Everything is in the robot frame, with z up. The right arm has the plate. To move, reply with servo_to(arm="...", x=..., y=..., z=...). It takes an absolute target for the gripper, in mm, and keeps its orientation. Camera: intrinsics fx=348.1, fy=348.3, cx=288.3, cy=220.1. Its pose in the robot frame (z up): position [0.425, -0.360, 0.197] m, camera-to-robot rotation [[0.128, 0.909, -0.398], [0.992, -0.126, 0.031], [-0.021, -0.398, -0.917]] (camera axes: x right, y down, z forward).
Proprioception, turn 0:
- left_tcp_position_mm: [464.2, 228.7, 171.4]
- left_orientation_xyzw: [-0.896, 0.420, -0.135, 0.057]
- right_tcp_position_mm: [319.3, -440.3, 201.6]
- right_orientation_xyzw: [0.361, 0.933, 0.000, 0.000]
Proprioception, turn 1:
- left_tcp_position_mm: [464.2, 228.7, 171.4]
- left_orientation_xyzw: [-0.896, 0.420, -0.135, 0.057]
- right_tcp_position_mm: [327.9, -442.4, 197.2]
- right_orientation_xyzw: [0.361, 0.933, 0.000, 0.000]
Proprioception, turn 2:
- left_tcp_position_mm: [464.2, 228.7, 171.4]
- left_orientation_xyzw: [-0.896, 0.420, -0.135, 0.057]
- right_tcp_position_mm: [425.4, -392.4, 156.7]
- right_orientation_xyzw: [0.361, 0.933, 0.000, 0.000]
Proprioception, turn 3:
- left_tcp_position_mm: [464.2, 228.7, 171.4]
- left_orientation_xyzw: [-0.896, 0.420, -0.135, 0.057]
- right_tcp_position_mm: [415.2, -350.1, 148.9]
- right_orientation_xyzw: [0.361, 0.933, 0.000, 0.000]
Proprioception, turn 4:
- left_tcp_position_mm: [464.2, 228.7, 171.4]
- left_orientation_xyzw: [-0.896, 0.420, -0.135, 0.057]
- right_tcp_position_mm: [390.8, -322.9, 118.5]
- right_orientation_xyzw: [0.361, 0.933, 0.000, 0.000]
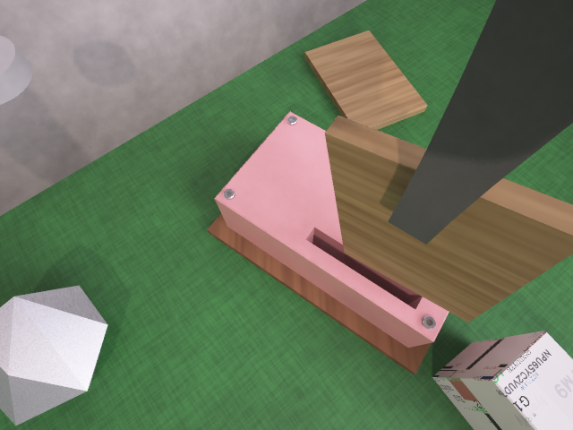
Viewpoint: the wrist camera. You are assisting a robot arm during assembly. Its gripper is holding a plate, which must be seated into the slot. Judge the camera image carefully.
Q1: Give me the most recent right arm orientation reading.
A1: [0.361, 0.933, 0.000, 0.000]
